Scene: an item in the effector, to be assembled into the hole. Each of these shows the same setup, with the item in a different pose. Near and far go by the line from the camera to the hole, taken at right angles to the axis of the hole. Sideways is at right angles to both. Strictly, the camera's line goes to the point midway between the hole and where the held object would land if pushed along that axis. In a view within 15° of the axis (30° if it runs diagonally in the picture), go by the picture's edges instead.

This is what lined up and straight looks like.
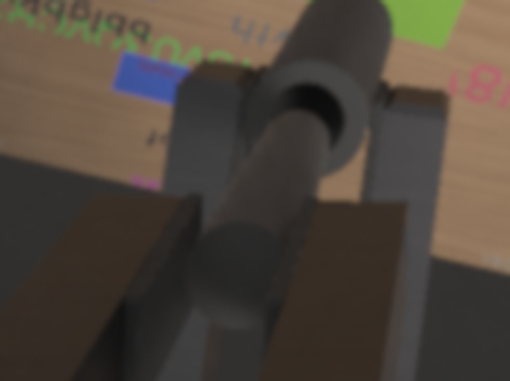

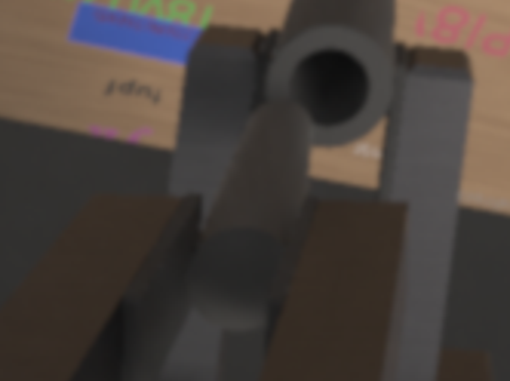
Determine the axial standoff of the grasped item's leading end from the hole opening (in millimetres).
1.5

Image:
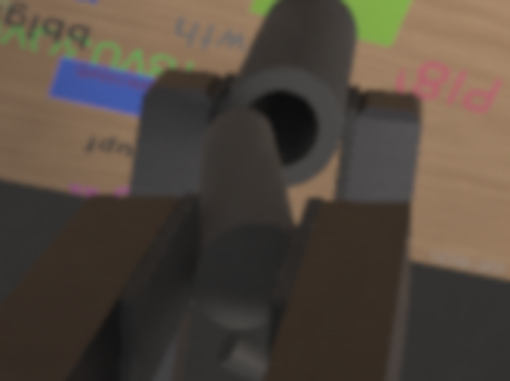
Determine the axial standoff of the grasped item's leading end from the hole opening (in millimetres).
6.8

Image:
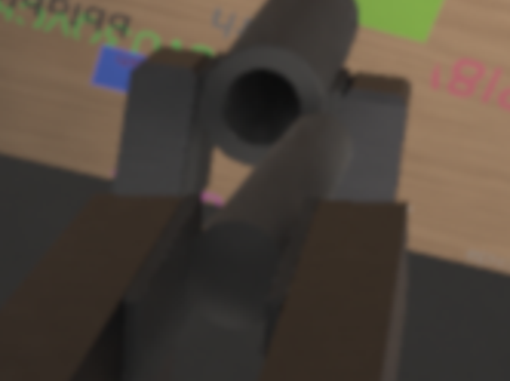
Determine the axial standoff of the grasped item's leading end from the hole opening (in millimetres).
6.2

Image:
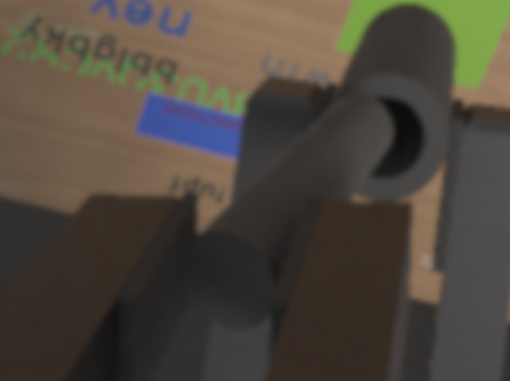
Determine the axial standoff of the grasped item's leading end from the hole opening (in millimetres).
2.5

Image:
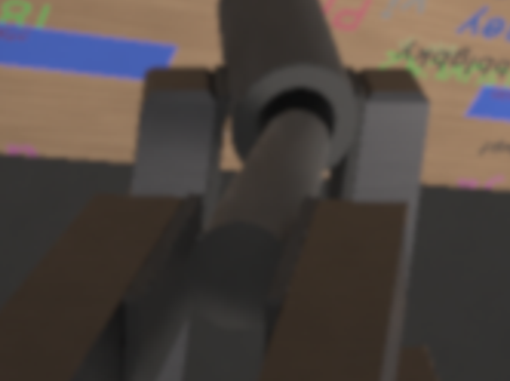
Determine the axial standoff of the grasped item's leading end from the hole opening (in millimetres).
2.6

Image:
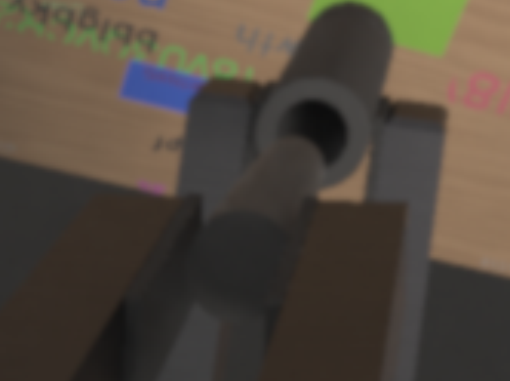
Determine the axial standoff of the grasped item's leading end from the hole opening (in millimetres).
18.6

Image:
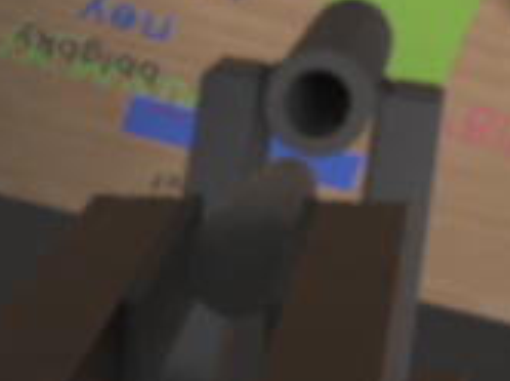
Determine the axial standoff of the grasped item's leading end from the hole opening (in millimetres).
29.7
